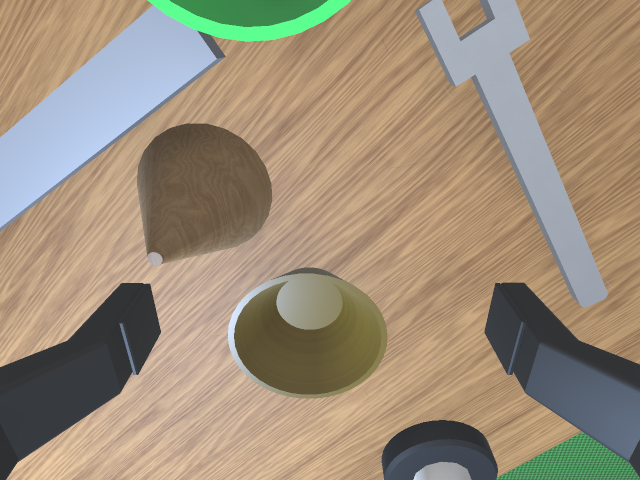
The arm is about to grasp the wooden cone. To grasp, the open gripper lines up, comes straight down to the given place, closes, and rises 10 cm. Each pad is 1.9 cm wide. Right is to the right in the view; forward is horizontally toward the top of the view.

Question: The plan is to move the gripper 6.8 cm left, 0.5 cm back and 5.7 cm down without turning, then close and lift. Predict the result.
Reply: It's held firmly, and lifts cleanly.
